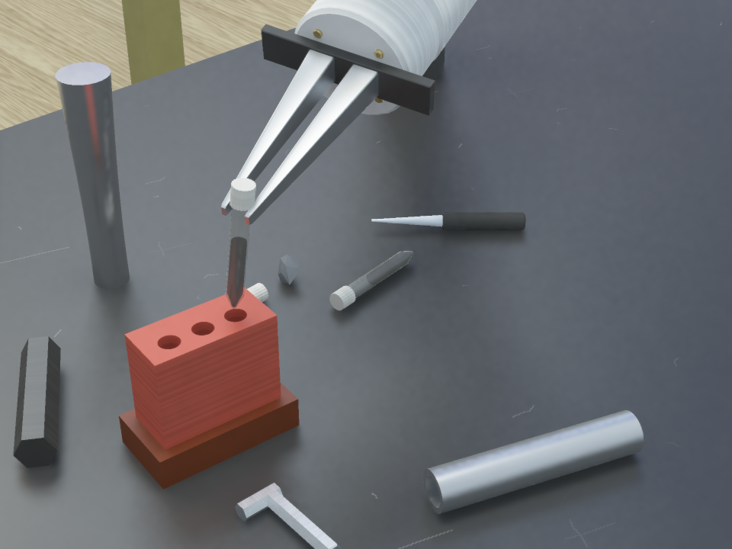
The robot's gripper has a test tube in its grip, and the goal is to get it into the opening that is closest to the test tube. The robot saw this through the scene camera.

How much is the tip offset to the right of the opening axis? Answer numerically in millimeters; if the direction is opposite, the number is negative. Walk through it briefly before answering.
Tip at (233, 307), opening at (235, 315)
Gap along the axis ≈ 4.5 mm
Pushed straight in, it lands at (234, 314)
Its miss has a component of 1.2 px to the left
Scale that way ≈ 2.07 px/mm
Offset = 1.2 / 2.07 = 0.6 mm
Answer: -0.6

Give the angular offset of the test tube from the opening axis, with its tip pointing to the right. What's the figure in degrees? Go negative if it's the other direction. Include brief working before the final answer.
Tip at (233, 307)
50 mm back along its center line: (240, 221)
If it were straight, that would be at (227, 218)
The difference has a component of 13.1 px to the right
At about 2.19 px/mm, that's 13.1 / 2.19 = 6.0 mm
Its back end leans asin(6.0 / 50) = 7° that way, so its tip points to the left
Answer: -7

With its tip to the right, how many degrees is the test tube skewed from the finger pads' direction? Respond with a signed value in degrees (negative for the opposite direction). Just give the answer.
0

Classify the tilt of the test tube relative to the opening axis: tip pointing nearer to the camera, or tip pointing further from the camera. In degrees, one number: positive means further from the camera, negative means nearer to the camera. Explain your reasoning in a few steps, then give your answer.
Tip at (233, 307)
50 mm back along its center line: (240, 221)
If it were straight, that would be at (227, 218)
The difference has a component of 3.0 px nearer to the camera
At about 1.13 px/mm, that's 3.0 / 1.13 = 2.7 mm
Its back end leans asin(2.7 / 50) = 3° that way, so its tip points further from the camera
Answer: 3
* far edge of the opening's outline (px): (235, 308)
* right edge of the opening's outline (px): (247, 314)
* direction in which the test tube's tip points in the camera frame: [-0.13, 0.80, 0.59]
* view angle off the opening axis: 54°
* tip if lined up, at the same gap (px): (235, 307)
